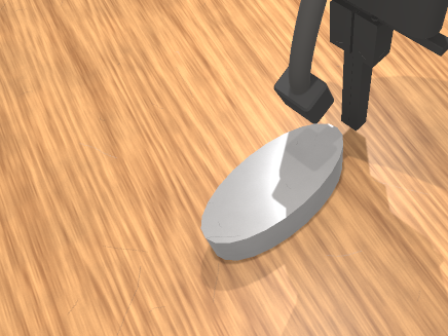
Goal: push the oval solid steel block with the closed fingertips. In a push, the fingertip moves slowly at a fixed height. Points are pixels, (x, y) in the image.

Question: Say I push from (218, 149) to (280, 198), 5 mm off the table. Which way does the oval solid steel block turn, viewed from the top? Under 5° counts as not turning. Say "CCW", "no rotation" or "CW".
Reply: no rotation
